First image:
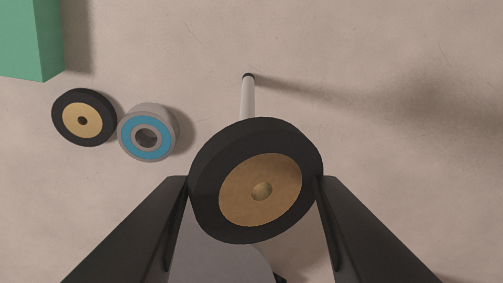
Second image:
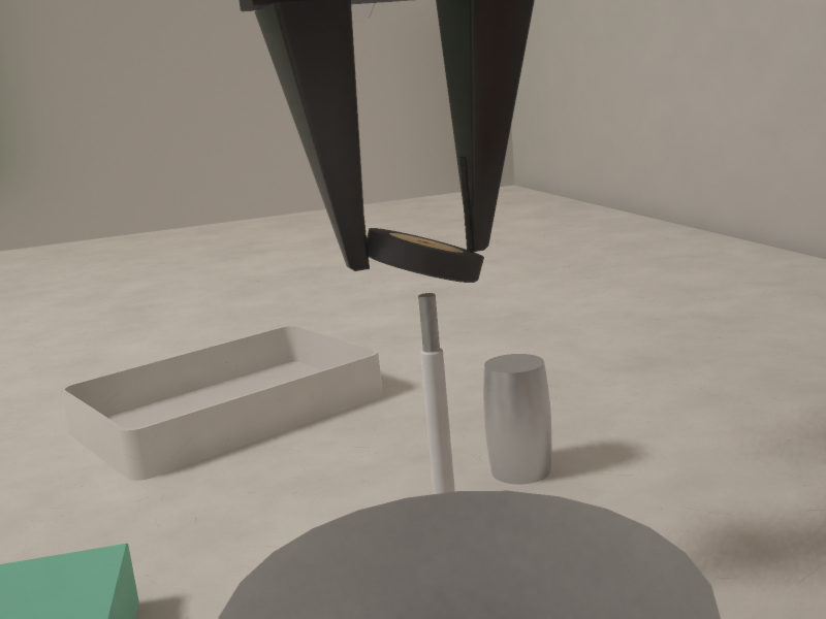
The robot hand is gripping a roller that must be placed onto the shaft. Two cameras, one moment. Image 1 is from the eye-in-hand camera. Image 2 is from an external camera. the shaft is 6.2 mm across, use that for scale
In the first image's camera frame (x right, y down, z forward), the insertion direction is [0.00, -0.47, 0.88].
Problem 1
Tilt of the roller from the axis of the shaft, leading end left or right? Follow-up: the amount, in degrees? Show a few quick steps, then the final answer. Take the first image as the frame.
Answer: Leading end at (251, 175)
10 mm back along its center line: (262, 193)
If it were straight, that would be at (251, 193)
The difference has a component of 11.0 px right
At about 3.26 px/mm, that's 11.0 / 3.26 = 3.4 mm
Its tail end leans asin(3.4 / 10) = 20° that way, so its leading end points left
Final answer: Left, 20°
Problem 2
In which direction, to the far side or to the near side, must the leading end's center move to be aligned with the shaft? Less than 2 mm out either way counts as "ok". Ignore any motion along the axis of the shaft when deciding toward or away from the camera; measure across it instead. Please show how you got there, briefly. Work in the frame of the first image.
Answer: The first image: leading end at (251, 175), shaft at (245, 186)
The second image: leading end at (420, 267), shaft at (426, 295)
Let g be the gap along the axis, d the offset away from the first image's camera, and s the offset to the right in the first image
s ≈ 2.1 mm
In the first image it looks -3.6 mm out along the axis: 0.59 g + 0.81 d - 0.01 s = -3.6
In the second image it looks 10.3 mm out along the axis: 0.97 g - 0.22 d + 0.08 s = 10.3
Solving: g = 8.1 mm, d = -10.3 mm
Final answer: Far side
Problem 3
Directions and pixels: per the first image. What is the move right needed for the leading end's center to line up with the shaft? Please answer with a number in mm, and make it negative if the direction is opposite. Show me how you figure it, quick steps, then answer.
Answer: Leading end at (251, 175), shaft at (245, 186)
Gap along the axis ≈ 8.0 mm
Pushed straight on, it lands at (251, 162)
Its miss has a component of 5.8 px right
Scale that way ≈ 2.78 px/mm
Offset = 5.8 / 2.78 = 2.1 mm
Final answer: -2.1
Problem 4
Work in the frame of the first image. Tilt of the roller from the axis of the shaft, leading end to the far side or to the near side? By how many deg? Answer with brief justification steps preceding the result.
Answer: Leading end at (251, 175)
10 mm back along its center line: (262, 193)
If it were straight, that would be at (251, 193)
The difference has a component of 0.6 px to the far side
At about 2.64 px/mm, that's 0.6 / 2.64 = 0.2 mm
Its tail end leans asin(0.2 / 10) = 1° that way, so its leading end points to the near side
Final answer: Near side, 1°
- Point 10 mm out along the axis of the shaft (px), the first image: (245, 203)
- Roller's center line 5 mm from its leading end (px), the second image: (423, 254)
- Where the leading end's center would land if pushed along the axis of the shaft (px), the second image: (422, 288)
